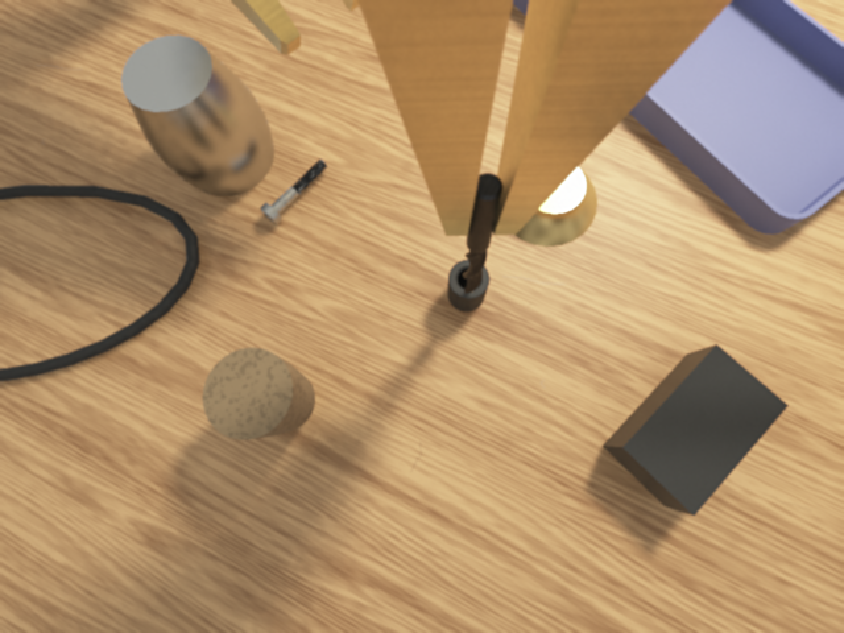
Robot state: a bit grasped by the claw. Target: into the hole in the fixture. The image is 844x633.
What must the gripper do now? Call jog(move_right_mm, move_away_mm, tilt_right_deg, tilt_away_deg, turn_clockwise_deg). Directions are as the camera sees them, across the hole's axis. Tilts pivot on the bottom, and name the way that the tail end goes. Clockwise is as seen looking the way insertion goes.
jog(-1.4, 5.6, 1, 0, 0)
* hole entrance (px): (469, 278)
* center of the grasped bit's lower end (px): (470, 286)
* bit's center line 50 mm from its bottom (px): (479, 236)
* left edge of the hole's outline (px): (457, 276)
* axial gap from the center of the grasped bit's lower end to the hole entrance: 6 mm
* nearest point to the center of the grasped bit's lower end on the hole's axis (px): (470, 273)
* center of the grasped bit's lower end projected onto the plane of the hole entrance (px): (469, 290)
